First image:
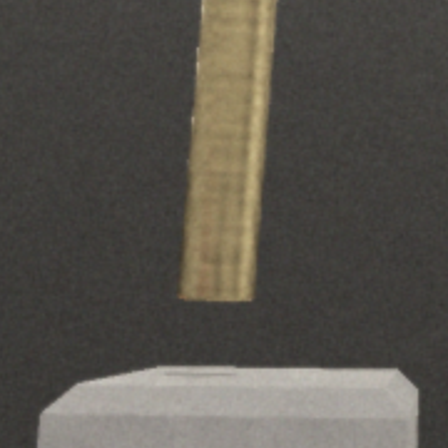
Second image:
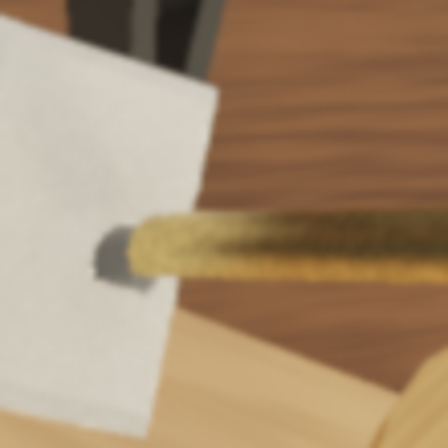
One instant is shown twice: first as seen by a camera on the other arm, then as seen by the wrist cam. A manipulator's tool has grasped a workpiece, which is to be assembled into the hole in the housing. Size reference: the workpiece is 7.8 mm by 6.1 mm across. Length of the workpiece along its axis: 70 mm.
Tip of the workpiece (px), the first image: (215, 299)
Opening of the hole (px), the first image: (193, 374)
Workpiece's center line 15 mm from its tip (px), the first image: (228, 146)
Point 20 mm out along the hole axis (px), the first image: (207, 167)
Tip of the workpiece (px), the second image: (159, 252)
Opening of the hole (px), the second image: (127, 263)
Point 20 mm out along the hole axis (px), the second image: (265, 272)
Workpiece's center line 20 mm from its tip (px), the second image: (304, 253)
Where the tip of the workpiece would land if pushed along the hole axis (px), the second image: (114, 250)
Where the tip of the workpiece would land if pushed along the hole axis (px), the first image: (211, 374)

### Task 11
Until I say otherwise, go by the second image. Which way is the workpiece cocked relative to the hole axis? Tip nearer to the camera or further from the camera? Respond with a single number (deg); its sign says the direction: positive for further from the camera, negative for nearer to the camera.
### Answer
1

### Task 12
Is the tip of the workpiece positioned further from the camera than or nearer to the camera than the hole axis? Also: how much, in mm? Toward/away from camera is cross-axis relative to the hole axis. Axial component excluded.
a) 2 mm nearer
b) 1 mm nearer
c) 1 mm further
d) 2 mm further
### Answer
a

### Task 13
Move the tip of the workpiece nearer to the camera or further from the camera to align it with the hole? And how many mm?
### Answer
Further, 2 mm

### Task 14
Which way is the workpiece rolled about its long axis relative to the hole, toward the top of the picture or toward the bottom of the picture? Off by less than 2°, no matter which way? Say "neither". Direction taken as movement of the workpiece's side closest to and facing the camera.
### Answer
Down

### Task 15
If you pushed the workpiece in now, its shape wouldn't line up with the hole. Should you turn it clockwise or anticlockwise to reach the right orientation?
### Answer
Turn it clockwise.

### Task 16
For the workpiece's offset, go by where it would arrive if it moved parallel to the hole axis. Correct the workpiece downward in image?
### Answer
Yes

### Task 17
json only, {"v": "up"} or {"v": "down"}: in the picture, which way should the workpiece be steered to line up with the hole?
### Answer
{"v": "down"}
